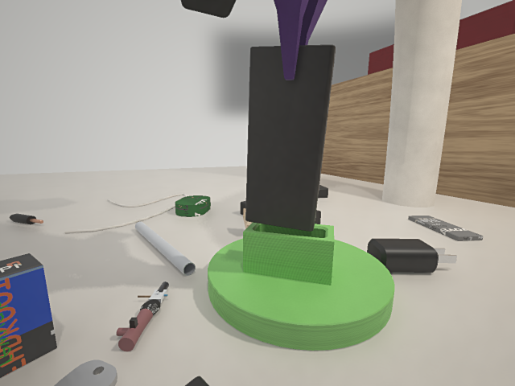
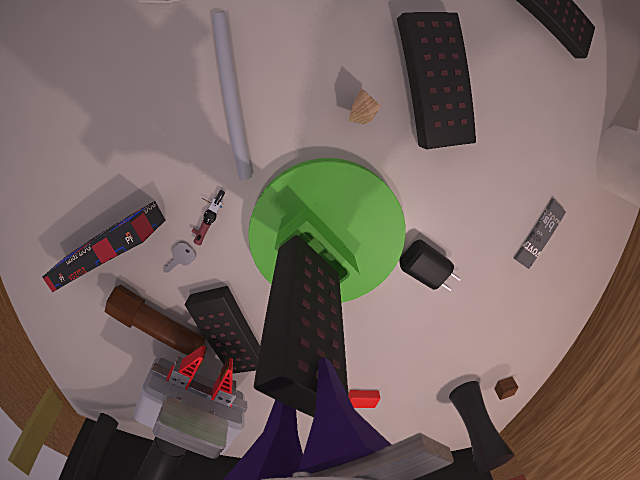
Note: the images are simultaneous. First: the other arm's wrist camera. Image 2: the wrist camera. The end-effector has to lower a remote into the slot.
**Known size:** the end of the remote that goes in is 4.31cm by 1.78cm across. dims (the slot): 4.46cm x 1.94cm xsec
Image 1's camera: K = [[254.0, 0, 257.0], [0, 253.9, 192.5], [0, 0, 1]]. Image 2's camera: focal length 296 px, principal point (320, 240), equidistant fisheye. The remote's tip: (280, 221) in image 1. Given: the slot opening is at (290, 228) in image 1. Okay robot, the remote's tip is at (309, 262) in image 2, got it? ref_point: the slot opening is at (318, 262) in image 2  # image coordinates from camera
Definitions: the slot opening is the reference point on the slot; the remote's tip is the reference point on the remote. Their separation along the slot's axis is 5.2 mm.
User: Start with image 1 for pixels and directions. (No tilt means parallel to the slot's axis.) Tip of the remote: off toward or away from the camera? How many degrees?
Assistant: Away, 6°
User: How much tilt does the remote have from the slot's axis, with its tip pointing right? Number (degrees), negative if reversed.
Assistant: -2
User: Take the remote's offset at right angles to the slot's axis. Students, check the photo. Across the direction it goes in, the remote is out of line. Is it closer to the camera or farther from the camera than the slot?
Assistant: Closer
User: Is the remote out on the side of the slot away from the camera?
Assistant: No
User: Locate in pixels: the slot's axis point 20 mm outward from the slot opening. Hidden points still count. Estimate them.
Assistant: (291, 198)
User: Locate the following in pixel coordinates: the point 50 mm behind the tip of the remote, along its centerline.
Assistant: (286, 142)
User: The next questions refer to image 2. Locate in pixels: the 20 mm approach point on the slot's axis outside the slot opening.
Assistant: (319, 278)
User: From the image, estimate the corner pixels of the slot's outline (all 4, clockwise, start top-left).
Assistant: (284, 249), (306, 231), (349, 274), (328, 289)
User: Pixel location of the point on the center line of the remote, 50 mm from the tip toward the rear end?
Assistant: (307, 318)
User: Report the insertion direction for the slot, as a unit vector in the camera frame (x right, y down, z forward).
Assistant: [-0.04, -0.44, 0.90]
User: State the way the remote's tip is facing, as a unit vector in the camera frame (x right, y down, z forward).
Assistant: [0.00, -0.53, 0.85]
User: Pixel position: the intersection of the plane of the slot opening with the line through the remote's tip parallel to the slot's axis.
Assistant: (309, 258)
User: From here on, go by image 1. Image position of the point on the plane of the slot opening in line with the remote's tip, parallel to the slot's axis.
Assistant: (280, 228)
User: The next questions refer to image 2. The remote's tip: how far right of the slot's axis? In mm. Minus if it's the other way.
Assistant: -5.8
